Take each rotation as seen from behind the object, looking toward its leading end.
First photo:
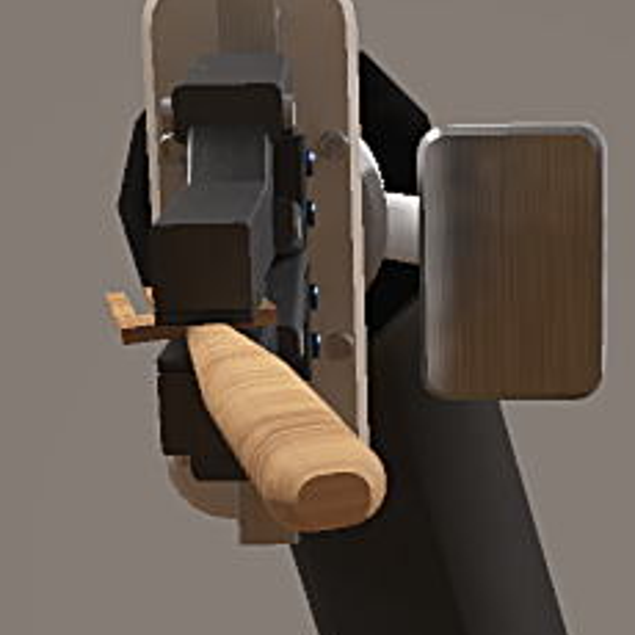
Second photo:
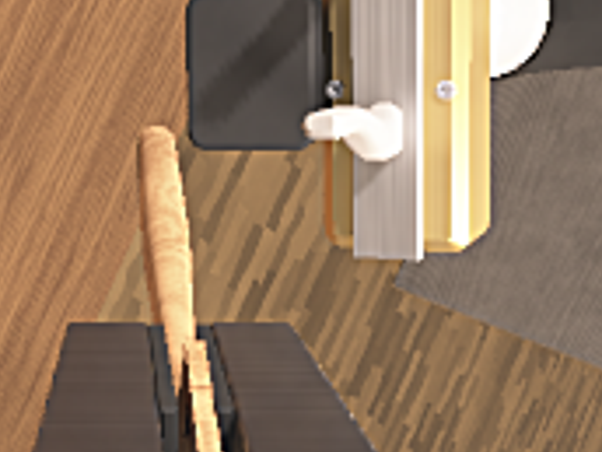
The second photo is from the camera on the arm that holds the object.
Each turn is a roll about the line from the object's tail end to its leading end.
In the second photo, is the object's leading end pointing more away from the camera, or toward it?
Away
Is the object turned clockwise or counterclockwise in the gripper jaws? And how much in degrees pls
Clockwise, 5.2°
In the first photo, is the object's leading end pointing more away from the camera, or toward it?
Toward
